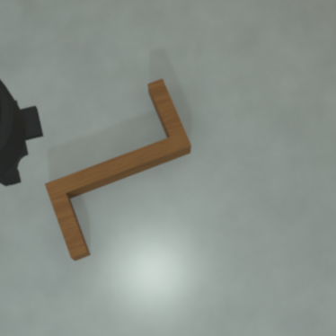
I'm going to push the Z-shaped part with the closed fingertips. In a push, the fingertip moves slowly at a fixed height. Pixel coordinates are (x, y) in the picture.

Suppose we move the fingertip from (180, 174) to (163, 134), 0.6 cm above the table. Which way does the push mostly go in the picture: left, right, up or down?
up

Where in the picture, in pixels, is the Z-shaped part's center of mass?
(119, 168)

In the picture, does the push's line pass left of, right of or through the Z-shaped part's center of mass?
Right of it

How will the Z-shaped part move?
It slides, and turns counterclockwise by about 20° (seen from above).
